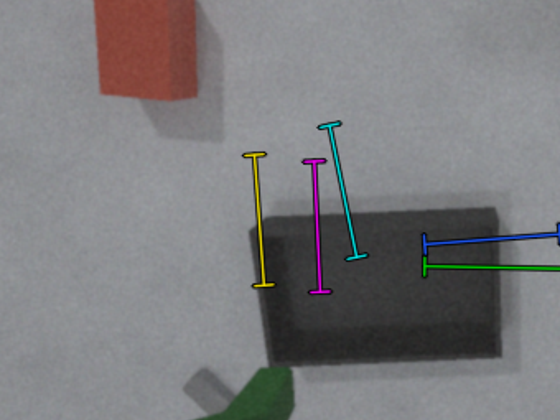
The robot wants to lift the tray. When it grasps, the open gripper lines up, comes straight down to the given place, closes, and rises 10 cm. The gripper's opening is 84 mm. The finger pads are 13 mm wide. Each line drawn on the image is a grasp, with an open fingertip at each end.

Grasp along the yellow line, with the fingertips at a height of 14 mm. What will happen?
A finger hits the tray on the way in.
